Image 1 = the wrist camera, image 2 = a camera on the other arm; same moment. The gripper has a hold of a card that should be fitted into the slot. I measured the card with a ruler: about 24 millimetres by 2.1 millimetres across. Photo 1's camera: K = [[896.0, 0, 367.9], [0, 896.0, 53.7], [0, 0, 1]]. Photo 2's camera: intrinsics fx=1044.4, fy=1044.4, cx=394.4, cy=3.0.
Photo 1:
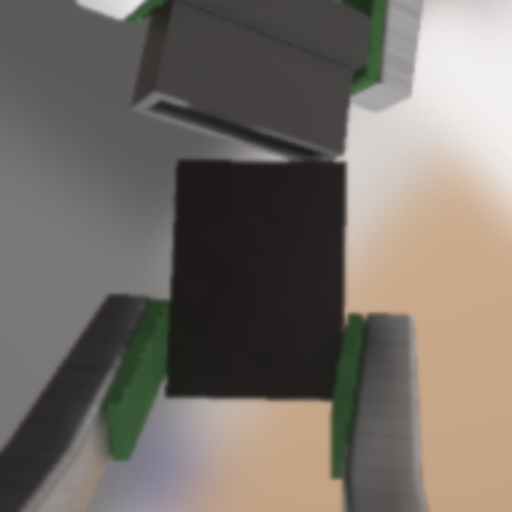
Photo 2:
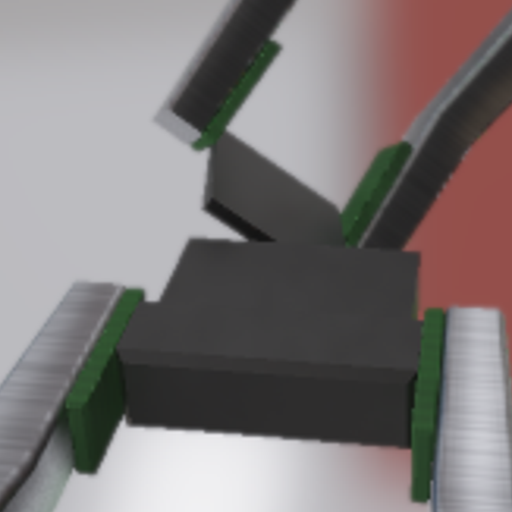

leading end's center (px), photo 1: (262, 160)
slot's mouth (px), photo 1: (241, 133)
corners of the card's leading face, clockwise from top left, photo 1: (176, 158), (347, 160), (348, 161), (179, 159)
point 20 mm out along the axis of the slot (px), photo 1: (219, 275)
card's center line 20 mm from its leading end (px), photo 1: (257, 307)
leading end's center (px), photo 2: (280, 253)
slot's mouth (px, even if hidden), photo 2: (304, 270)
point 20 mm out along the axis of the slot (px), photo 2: (328, 186)
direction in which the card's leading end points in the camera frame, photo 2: [0.13, 0.19, -0.97]
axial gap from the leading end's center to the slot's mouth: 3.0 mm
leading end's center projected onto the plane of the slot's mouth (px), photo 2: (275, 267)
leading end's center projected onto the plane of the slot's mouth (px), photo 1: (265, 140)
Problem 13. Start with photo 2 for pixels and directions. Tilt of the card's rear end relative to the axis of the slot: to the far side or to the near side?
far side
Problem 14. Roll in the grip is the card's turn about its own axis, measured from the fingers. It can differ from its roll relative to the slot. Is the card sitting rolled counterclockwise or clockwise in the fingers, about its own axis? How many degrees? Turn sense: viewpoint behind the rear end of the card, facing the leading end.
1° clockwise
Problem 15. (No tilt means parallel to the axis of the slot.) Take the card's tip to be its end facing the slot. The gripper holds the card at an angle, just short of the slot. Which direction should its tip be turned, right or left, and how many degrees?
Left, 9 degrees
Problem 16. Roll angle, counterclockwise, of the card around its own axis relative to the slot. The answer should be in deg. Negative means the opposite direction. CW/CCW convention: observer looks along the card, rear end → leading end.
38
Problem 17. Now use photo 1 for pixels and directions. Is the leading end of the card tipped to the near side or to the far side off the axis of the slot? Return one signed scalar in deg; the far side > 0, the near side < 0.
-16
